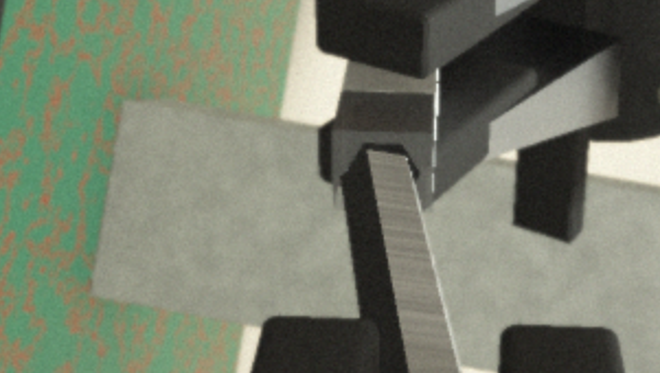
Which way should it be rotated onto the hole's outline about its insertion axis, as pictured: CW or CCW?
CCW
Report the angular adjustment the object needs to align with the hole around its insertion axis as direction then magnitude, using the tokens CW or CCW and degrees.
CCW 13
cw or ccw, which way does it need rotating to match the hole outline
ccw
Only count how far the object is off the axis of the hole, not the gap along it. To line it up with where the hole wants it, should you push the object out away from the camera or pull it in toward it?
Push out
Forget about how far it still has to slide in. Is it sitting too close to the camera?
Yes
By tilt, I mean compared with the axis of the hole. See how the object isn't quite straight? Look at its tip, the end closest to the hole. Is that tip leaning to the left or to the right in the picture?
Left
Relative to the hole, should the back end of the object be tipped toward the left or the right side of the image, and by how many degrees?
Toward the left side, 10 degrees
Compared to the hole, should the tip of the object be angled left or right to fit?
Right.
